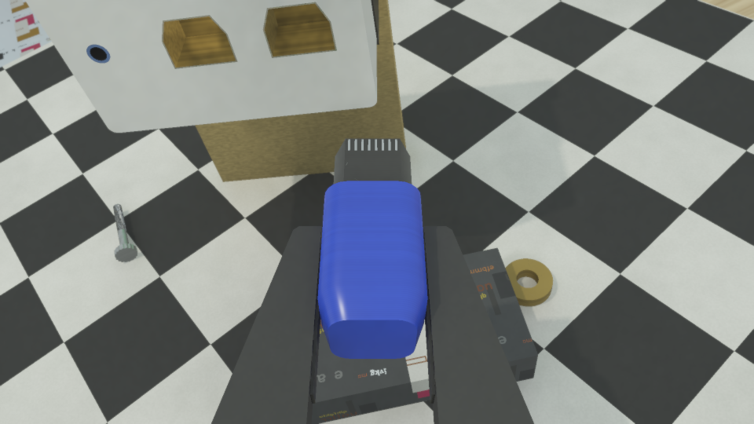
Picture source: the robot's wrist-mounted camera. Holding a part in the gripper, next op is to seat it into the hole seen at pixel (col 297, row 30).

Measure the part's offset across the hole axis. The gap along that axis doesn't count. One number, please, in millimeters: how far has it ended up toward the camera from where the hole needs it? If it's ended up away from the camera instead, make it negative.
-4 mm

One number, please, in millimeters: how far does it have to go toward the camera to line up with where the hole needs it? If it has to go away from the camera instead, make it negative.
+4 mm

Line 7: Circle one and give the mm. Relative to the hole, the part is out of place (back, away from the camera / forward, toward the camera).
Back, away from the camera, 4 mm

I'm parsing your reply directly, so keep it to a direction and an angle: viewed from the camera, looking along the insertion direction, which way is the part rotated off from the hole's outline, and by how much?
clockwise 8°

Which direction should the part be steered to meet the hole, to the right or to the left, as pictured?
It should be steered to the left.

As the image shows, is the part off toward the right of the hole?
Yes

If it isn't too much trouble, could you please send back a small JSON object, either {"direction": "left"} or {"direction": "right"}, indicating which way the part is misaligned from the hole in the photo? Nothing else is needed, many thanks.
{"direction": "right"}
